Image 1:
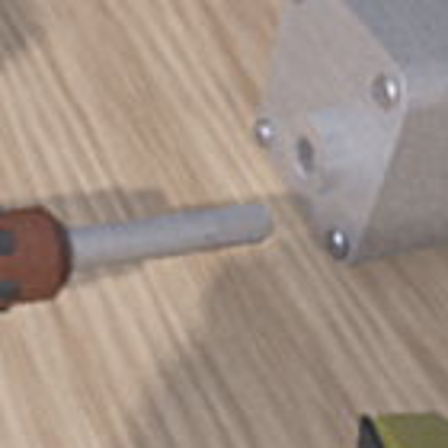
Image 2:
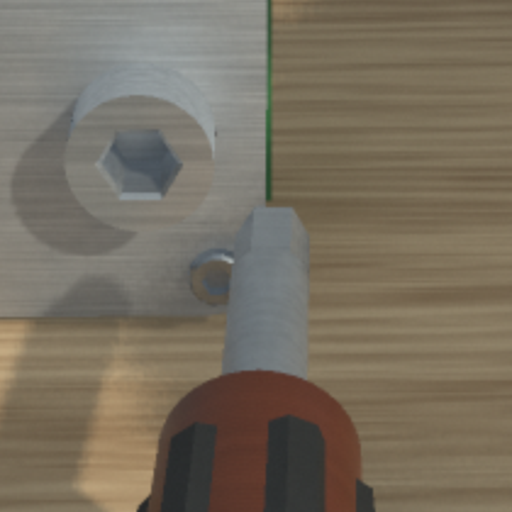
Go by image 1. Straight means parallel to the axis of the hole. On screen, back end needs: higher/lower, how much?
Lower, 3°
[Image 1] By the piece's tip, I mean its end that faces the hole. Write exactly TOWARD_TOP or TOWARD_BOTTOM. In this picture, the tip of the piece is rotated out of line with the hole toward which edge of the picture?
TOWARD_BOTTOM
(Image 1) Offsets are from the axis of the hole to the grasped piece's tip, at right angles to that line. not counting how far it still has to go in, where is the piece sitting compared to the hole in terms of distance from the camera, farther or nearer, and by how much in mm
nearer, 8.8 mm
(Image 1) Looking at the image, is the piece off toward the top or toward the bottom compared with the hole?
It's off toward the bottom of the image.
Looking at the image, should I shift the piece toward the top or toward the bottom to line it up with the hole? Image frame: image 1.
Shift it toward the top of the image.
